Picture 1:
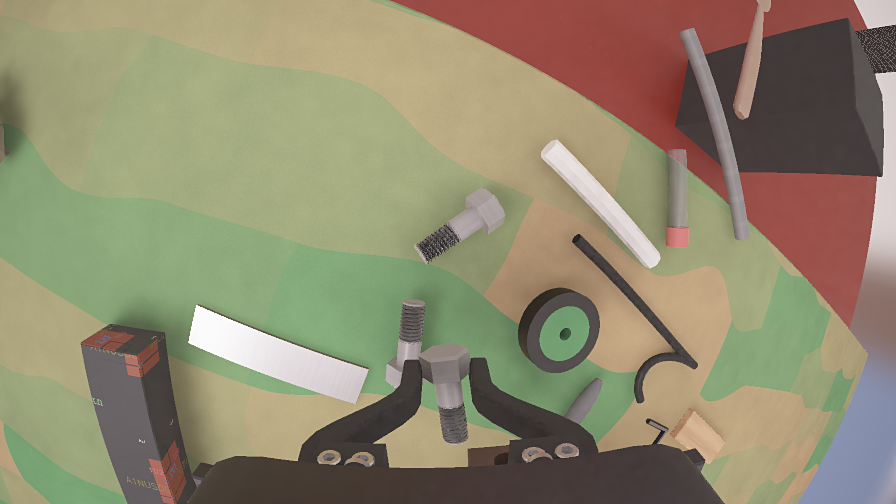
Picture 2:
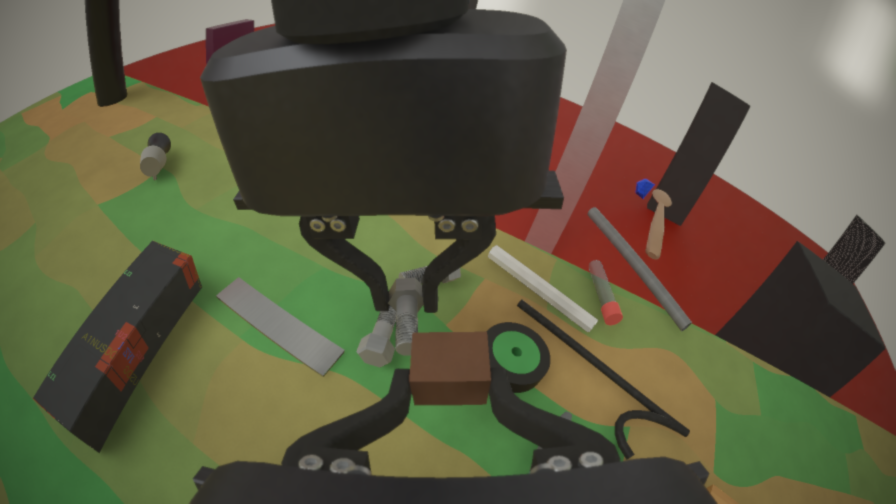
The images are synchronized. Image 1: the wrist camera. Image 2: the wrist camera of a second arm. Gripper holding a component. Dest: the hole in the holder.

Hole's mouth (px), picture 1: (507, 460)
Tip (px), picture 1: (456, 438)
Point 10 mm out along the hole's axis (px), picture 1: (508, 440)
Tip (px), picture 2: (407, 349)
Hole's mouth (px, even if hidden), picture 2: (451, 345)
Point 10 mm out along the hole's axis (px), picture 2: (450, 324)
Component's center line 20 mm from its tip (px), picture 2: (406, 314)
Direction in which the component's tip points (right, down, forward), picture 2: [0.08, 0.61, -0.79]
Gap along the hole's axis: 0.49 cm
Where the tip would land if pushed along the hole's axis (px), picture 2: (406, 359)
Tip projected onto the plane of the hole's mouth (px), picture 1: (456, 447)

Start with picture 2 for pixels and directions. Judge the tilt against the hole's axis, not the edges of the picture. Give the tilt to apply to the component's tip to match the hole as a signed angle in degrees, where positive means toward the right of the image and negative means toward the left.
-4°

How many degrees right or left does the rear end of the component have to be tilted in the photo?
4° right.

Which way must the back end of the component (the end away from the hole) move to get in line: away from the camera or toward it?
Toward it

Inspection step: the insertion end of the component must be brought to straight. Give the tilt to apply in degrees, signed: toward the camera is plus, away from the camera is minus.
-5°

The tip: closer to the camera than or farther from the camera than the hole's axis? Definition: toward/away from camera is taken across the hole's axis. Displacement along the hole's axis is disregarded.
Farther

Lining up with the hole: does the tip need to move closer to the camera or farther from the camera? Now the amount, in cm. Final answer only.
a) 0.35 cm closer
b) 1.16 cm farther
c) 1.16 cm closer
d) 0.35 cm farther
c

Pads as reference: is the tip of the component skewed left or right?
Right

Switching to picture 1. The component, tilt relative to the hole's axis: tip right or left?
Right
